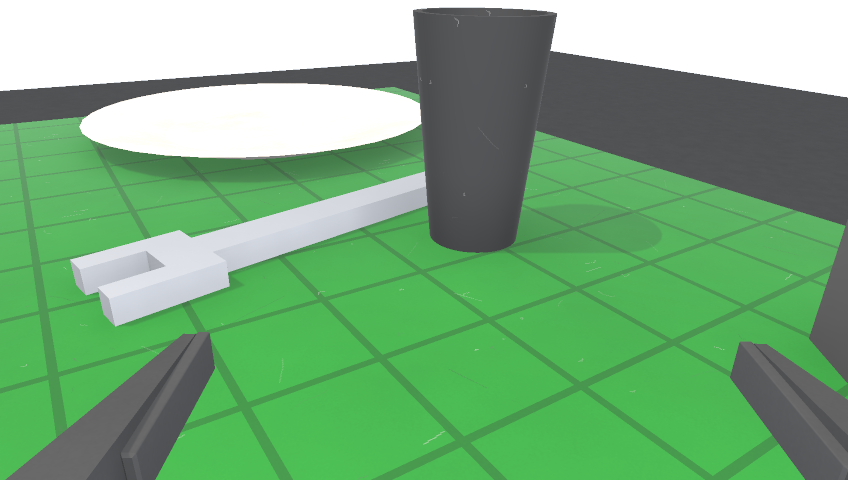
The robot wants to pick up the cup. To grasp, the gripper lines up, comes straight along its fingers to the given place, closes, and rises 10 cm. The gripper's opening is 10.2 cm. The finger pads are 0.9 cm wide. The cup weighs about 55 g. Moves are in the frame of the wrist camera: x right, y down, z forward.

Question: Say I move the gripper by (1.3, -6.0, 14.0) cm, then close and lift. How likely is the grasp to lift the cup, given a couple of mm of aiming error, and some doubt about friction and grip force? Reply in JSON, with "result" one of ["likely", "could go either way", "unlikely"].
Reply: {"result": "unlikely"}
